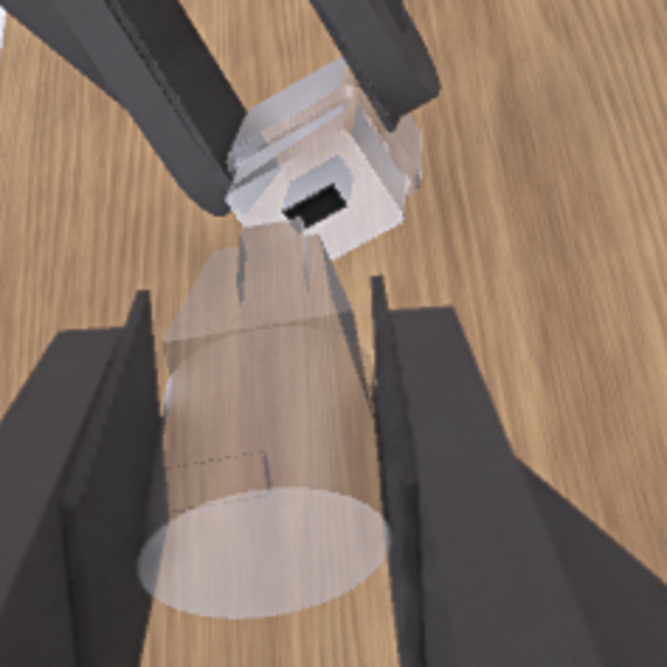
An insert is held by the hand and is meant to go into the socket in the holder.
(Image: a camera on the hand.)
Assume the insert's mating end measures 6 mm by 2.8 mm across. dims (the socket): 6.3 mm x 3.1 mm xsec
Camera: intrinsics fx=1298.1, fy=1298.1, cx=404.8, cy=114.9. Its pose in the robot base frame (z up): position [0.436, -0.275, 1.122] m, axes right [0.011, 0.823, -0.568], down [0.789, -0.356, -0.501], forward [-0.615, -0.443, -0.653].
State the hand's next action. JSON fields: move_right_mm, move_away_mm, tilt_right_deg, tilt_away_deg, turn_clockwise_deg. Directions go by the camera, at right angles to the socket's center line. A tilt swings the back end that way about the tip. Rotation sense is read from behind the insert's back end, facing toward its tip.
{"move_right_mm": 3.3, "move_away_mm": 0.4, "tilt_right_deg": -7, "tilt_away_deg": -1, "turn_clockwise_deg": -23}
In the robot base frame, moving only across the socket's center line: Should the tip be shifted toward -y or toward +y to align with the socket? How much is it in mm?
+y, 1.9 mm
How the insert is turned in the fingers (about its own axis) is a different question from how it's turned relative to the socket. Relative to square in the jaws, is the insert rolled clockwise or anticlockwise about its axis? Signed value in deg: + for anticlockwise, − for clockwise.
+7
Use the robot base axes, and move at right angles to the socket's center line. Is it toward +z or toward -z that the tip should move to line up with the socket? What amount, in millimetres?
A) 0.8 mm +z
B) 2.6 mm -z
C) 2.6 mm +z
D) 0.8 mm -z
B
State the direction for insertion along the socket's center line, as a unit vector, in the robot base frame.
[-0.85, -0.27, -0.46]
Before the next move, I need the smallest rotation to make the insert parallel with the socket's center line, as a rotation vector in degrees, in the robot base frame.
[3, -5, -3]
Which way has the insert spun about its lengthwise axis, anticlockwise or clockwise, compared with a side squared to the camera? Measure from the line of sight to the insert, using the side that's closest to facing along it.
Anticlockwise
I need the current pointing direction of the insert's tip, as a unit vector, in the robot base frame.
[-0.87, -0.34, -0.37]
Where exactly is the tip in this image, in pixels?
(274, 234)
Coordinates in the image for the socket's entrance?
(314, 208)
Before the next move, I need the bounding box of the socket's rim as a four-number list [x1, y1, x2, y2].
[281, 182, 348, 234]
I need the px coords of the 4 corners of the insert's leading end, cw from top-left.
(240, 227), (302, 217), (307, 242), (246, 252)
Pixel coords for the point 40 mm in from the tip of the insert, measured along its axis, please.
(266, 505)
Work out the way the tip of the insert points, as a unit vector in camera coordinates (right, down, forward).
[-0.08, -0.38, 0.92]
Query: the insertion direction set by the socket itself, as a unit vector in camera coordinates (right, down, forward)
[0.03, -0.34, 0.94]
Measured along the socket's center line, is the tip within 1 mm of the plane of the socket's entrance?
No
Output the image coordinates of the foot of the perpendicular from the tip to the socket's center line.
(306, 247)
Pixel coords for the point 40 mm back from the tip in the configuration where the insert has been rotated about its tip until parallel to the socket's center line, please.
(201, 486)
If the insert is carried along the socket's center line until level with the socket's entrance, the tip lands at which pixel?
(285, 197)
